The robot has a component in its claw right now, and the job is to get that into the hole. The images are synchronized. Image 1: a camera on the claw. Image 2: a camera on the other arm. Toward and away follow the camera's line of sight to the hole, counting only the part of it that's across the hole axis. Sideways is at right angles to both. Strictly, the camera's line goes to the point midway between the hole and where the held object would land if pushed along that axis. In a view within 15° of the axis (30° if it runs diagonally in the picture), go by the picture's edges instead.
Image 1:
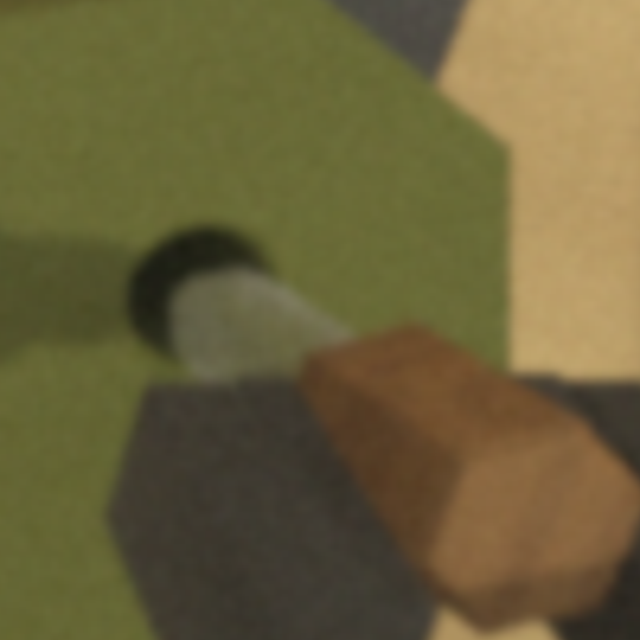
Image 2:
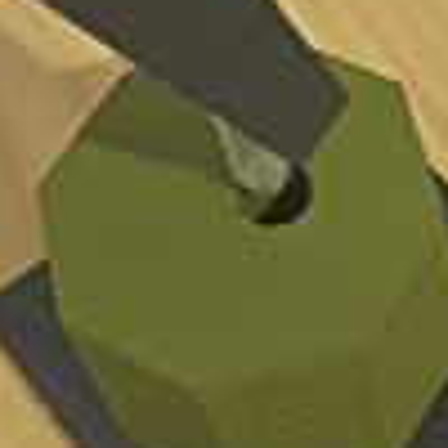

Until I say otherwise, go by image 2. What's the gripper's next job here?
It's lined up and straight, so guide it straight in.
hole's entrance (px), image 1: (198, 296)
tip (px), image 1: (200, 305)
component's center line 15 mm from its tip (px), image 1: (356, 411)
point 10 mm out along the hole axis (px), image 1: (298, 363)
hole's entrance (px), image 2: (274, 191)
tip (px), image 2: (267, 182)
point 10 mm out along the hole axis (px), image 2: (253, 127)
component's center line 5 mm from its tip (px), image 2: (257, 150)
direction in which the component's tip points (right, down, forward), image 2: [0.08, 0.56, 0.82]
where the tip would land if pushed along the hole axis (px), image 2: (269, 189)
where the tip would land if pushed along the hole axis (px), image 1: (189, 297)
